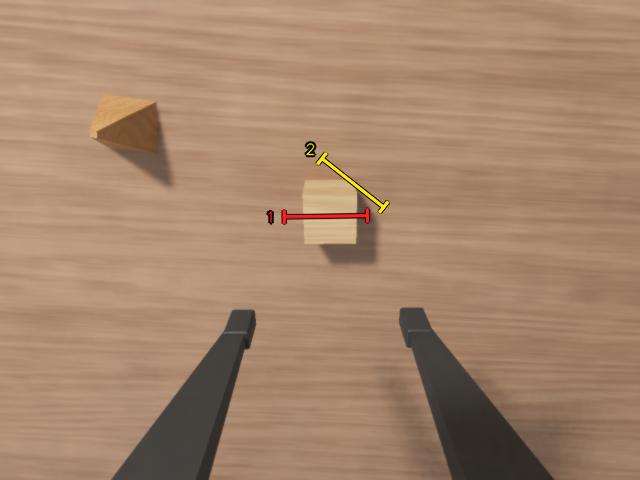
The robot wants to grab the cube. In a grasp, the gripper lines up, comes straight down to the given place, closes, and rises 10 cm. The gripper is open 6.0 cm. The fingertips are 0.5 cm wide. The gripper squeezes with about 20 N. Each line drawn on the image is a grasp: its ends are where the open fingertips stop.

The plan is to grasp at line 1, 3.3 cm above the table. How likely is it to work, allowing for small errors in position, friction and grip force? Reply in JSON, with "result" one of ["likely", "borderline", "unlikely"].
{"result": "likely"}
